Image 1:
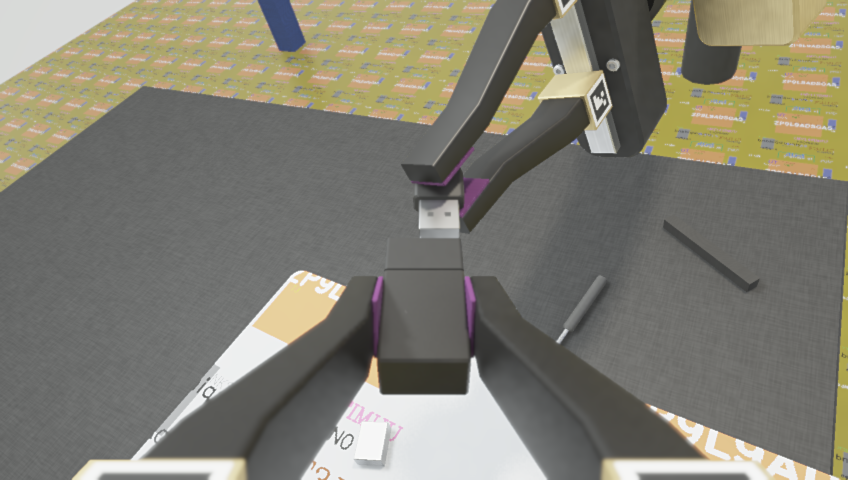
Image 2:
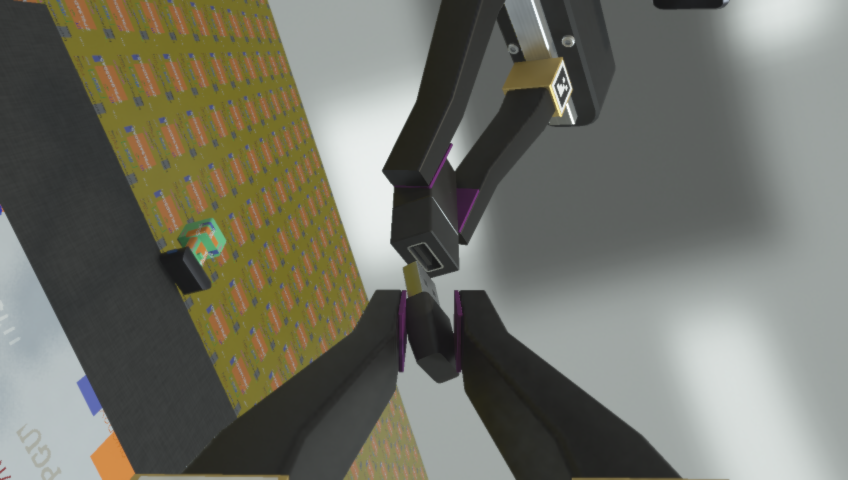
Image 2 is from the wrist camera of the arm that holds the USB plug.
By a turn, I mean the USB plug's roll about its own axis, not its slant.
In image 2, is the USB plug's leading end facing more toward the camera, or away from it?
Away

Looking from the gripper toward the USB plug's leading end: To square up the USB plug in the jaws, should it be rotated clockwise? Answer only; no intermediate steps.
Yes
